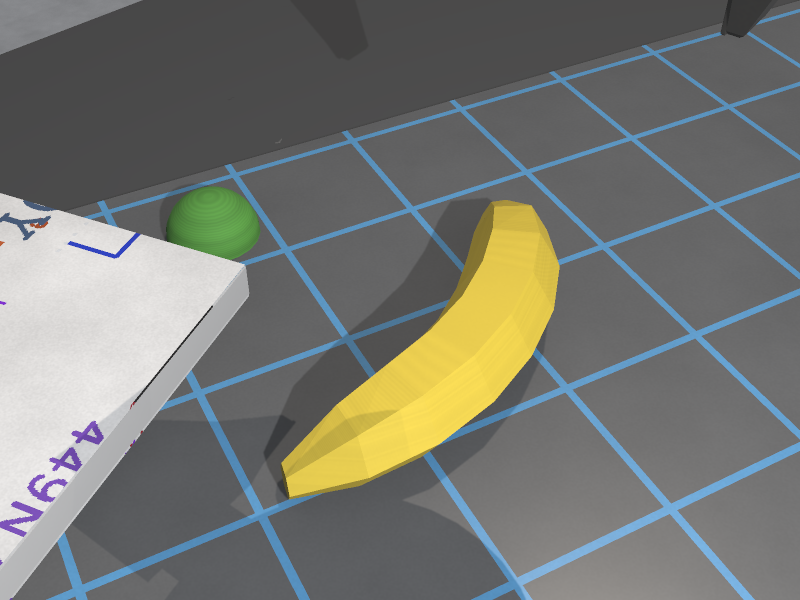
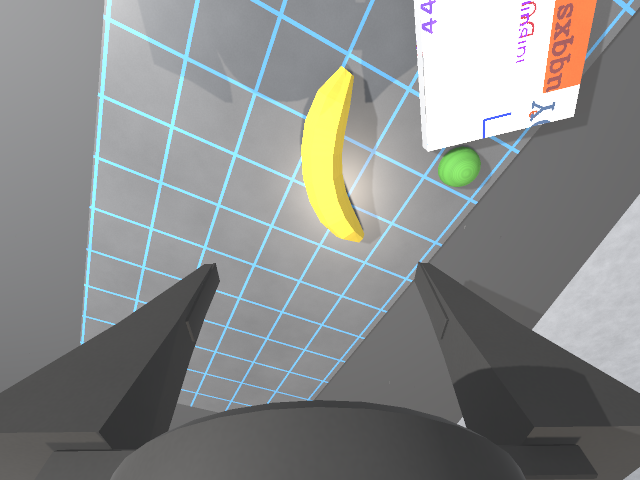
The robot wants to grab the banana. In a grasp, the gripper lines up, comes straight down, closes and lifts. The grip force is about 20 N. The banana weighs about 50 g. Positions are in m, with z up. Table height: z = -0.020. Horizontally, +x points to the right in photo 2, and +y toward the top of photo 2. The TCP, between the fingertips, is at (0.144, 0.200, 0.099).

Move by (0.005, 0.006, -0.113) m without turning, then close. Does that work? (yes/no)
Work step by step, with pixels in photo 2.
Open fingertips: (266, 168) and (380, 167)
Their height above the table: 0.006 m
Way in: clear.
The fingers overlap it by 0.019 m from their tips.
Width at the pads: 0.028 m
Once gripped, the pads press on it about 5° from head-on.
Weight: about 50 g
Center of mass: (330, 173), 0.006 m horizontally from the middle of where it's gripped
The pads can hold that.
Answer: yes

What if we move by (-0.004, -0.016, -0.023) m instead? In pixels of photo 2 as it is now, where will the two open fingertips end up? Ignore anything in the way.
(227, 269) and (389, 268)

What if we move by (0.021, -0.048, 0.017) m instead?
(273, 377) and (454, 376)

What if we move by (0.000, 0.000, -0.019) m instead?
(229, 246) and (404, 245)

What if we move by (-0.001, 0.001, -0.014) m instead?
(223, 251) and (405, 250)
